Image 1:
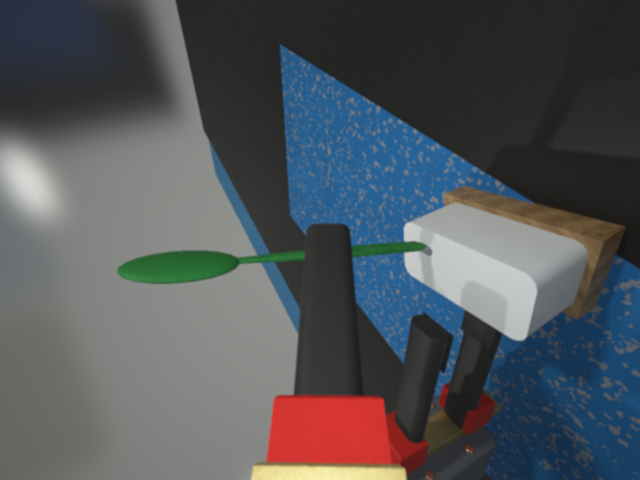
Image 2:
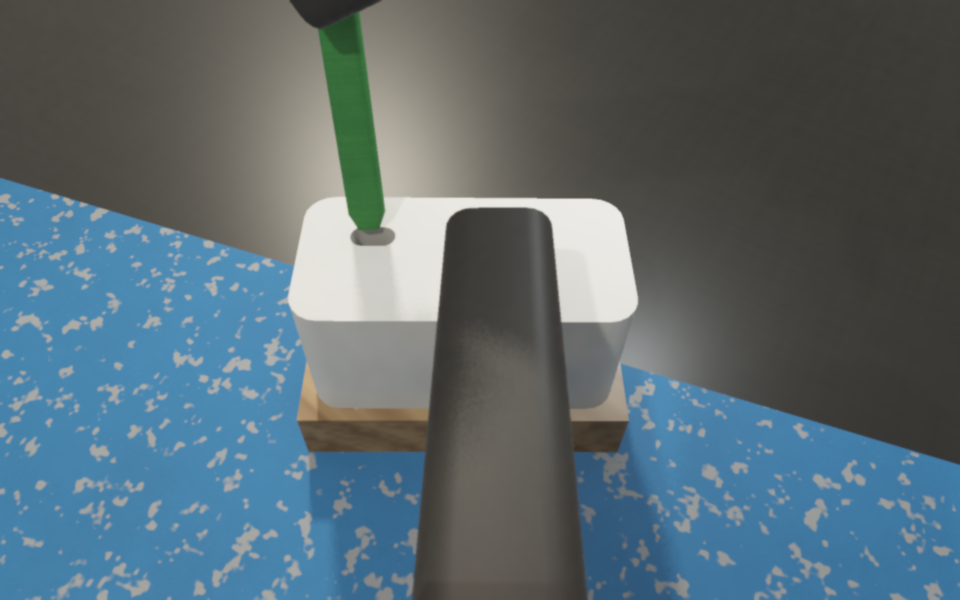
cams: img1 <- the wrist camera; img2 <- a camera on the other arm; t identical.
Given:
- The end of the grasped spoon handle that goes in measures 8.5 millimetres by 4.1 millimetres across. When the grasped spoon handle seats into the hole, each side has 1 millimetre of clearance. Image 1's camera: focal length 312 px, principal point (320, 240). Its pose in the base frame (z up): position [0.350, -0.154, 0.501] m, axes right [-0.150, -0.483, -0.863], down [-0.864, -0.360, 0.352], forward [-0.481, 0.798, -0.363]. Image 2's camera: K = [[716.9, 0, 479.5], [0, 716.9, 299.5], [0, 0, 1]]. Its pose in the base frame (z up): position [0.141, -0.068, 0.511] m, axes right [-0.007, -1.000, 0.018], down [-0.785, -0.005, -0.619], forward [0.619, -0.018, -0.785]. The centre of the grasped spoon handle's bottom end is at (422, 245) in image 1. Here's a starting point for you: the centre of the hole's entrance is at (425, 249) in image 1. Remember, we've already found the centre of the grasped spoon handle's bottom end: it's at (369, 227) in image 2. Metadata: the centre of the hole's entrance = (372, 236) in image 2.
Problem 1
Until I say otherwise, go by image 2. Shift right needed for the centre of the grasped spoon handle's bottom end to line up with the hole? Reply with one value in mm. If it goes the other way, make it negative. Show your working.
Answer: Leading end at (369, 227), hole at (372, 236)
Gap along the axis ≈ 0.6 mm
Pushed straight in, it lands at (369, 229)
Its miss has a component of 2.4 px left
Scale that way ≈ 4.39 px/mm
Offset = 2.4 / 4.39 = 0.5 mm
Final answer: 0.5
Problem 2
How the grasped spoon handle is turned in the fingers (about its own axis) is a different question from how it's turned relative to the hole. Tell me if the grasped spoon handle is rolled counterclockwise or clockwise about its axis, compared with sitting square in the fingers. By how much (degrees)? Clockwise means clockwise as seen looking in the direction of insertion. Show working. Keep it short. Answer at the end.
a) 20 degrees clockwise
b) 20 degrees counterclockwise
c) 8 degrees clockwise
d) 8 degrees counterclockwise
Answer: Across its leading end, its midline runs from (358, 228) to (380, 227)
Square in the fingers, that would run from (358, 226) to (379, 228)
So it's rolled about 20° counterclockwise
Final answer: b
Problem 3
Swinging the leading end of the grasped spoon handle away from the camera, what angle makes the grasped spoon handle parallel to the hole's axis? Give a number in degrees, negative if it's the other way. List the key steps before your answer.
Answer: Leading end at (369, 227)
30 mm back along its center line: (350, 99)
If it were straight, that would be at (353, 121)
The difference has a component of 28.2 px away from the camera
At about 3.06 px/mm, that's 28.2 / 3.06 = 9.2 mm
Its back end leans asin(9.2 / 30) = 18° that way, so its leading end points towards the camera
Final answer: 18
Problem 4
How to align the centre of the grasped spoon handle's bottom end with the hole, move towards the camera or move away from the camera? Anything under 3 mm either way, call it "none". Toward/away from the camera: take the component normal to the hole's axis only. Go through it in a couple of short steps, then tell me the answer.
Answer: Image 2: leading end at (369, 227), hole at (372, 236)
Image 1: leading end at (422, 245), hole at (425, 249)
Let g be the gap along the axis, d the offset away from image 2's camera, and s the offset to the right in image 2
s ≈ -0.6 mm
In image 2 it looks 2.1 mm out along the axis: 0.69 g + 0.72 d = 2.1
In image 1 it looks 0.0 mm out along the axis: 0.79 g - 0.31 d - 0.52 s = 0.0
Solving: g = 0.5 mm, d = 2.4 mm
Final answer: none
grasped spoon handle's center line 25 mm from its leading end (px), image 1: (386, 248)
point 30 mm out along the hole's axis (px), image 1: (382, 270)
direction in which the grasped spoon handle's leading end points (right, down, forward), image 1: [0.89, -0.05, 0.44]
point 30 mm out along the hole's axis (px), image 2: (357, 131)
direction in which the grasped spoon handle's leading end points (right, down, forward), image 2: [0.04, 0.83, 0.56]
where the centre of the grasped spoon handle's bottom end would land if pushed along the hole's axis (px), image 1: (423, 245)
